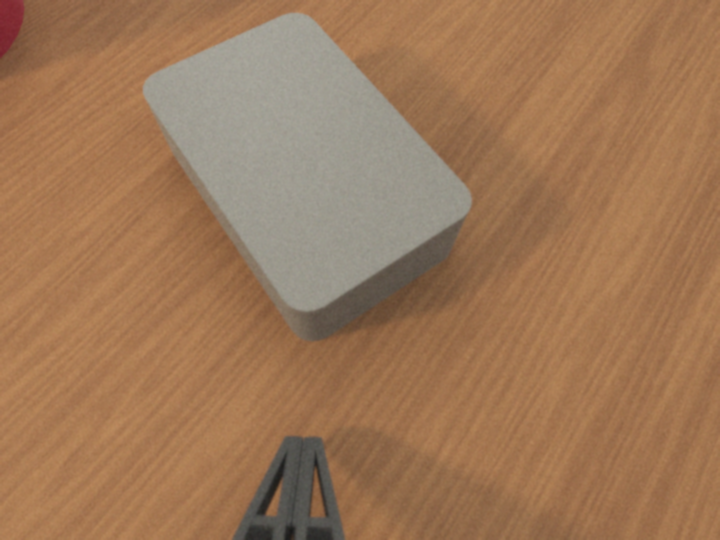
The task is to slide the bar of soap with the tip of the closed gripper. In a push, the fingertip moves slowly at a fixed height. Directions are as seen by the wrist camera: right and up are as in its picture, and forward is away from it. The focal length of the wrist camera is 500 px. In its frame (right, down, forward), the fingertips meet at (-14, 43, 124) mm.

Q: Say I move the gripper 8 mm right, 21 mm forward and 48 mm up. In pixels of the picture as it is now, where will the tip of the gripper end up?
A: (337, 254)

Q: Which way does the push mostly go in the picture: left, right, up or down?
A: up

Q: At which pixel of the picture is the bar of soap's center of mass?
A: (303, 168)

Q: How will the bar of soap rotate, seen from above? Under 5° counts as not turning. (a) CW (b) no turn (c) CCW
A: c

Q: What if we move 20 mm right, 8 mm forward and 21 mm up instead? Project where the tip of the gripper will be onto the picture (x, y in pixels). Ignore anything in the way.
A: (382, 354)
